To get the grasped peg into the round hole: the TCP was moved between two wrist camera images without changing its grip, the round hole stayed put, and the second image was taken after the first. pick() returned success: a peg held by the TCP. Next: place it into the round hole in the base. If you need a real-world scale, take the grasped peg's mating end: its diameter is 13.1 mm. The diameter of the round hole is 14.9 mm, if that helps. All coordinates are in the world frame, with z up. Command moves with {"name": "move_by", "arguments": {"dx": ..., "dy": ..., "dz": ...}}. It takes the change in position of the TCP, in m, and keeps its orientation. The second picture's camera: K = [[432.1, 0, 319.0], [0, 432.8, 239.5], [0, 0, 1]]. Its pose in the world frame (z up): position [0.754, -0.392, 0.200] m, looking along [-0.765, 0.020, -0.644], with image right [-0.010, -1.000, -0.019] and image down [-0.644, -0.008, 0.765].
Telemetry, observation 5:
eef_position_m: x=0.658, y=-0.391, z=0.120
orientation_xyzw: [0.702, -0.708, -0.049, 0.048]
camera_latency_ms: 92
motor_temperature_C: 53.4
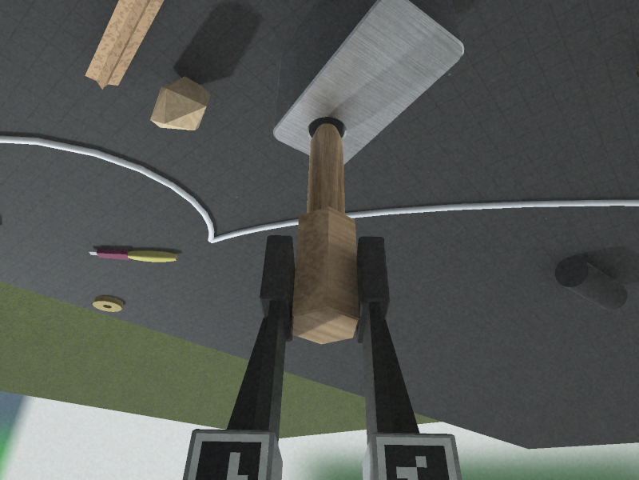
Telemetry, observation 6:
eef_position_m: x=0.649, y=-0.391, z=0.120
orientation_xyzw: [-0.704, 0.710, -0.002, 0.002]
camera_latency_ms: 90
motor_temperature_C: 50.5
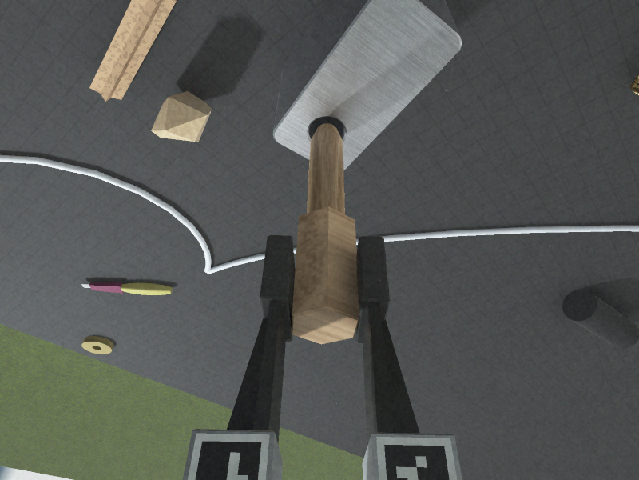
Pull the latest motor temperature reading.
50.5 C
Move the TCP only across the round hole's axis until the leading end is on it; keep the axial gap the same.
{"name": "move_by", "arguments": {"dx": 0.000, "dy": 0.000, "dz": 0.000}}
